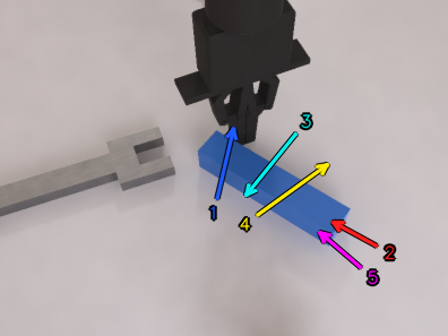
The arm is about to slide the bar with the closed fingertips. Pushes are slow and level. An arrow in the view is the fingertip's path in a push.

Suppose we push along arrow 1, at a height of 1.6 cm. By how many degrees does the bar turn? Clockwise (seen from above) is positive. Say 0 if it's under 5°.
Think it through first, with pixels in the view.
The push goes from (217, 198) to (233, 128).
In the view, it goes mostly up.
The center of mass is at (270, 186).
The push's line passes left of the center of mass.
Pushing up, left of the center of mass, turns it clockwise.
Answer: 31
